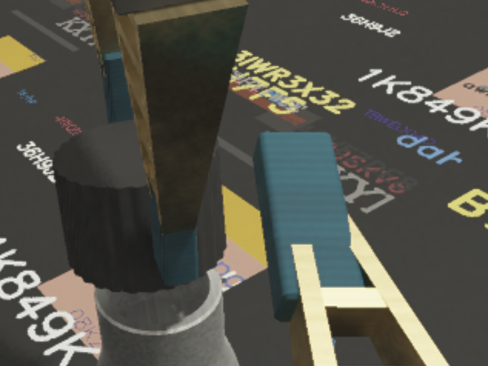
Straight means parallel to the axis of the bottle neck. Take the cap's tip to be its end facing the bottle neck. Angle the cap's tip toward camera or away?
away
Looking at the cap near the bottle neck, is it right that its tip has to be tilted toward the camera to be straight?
No
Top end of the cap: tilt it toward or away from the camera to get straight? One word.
toward
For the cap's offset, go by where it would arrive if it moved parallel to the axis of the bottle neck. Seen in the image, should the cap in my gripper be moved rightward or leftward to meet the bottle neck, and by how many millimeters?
Rightward, 2 mm
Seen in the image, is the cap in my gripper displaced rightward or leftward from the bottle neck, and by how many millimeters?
Leftward, 2 mm
